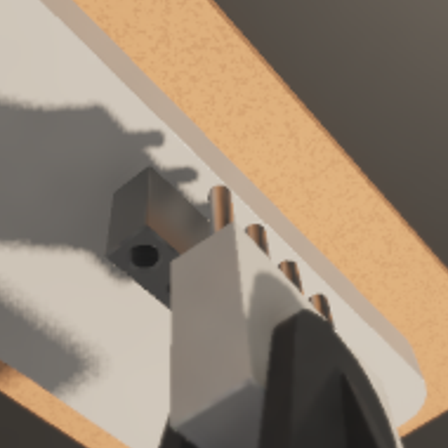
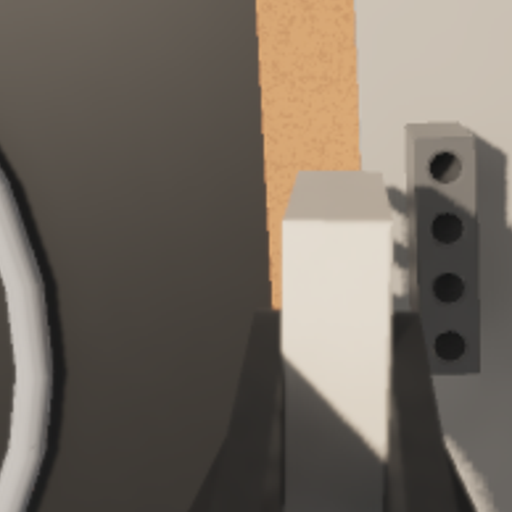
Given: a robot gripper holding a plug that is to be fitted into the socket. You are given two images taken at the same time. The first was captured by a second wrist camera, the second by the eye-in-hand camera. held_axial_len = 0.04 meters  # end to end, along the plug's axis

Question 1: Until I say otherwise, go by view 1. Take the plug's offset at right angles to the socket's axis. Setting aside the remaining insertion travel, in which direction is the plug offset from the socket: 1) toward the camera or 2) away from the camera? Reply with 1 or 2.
1
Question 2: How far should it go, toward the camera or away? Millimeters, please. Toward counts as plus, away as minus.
-9 mm
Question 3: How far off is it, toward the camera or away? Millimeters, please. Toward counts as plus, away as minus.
+9 mm
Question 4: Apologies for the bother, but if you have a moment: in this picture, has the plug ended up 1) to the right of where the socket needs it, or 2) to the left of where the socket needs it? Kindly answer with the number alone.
1
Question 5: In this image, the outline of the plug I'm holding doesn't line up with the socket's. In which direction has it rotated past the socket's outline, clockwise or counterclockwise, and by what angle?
Clockwise, 3°.
